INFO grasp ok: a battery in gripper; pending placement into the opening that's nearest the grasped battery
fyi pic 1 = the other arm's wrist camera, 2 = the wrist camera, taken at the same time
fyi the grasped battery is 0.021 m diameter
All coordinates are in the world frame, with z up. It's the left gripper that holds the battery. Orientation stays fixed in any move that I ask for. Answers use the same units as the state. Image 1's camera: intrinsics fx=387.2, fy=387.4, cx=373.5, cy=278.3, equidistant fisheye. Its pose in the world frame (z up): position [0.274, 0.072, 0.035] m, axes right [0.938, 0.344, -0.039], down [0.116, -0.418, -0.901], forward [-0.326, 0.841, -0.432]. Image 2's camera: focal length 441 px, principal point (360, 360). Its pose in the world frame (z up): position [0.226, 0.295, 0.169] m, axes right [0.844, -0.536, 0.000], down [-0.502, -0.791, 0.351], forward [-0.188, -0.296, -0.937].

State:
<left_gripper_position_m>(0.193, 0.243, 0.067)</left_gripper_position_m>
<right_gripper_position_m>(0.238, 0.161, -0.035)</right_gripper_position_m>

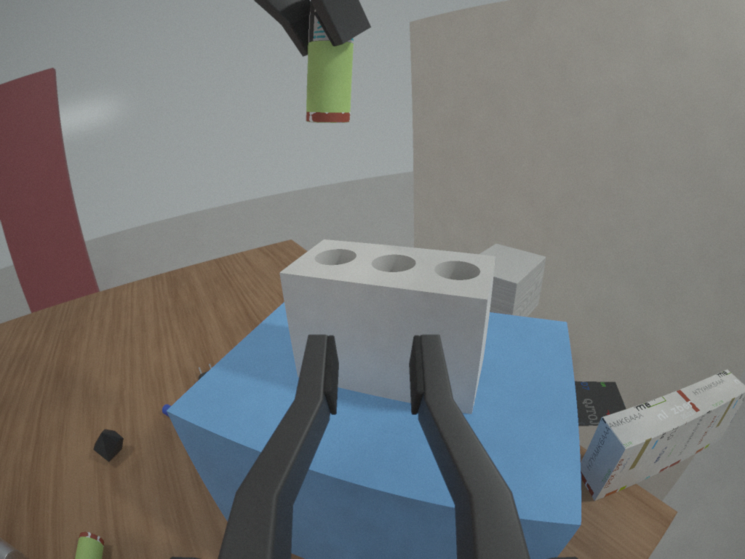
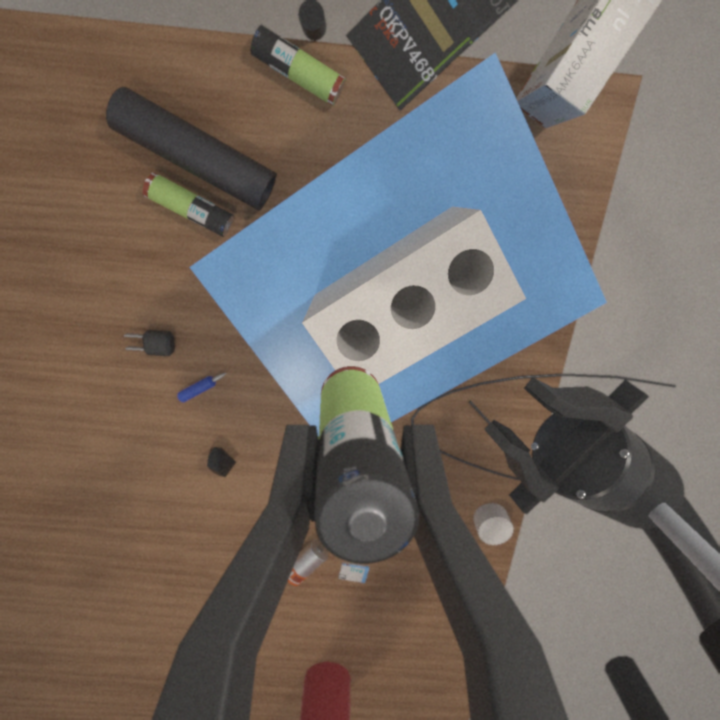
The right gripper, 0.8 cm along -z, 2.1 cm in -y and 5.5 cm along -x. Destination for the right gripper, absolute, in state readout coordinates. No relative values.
(0.183, 0.140, -0.043)
